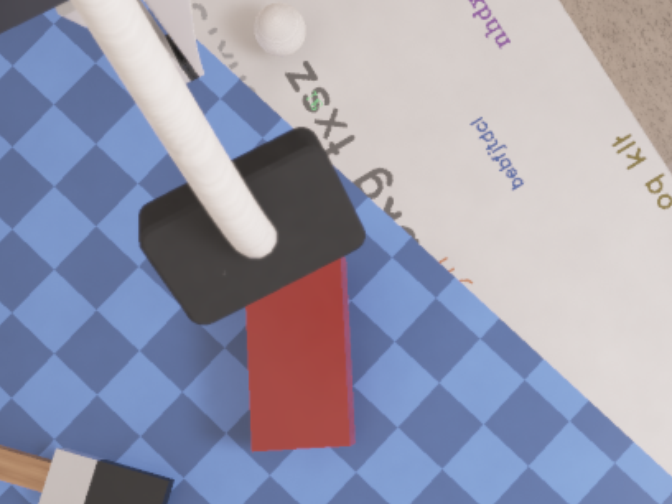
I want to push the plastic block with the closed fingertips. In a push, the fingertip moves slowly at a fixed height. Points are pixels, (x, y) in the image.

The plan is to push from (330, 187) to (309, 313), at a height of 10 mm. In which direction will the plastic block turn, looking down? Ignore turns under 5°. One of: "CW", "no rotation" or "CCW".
no rotation
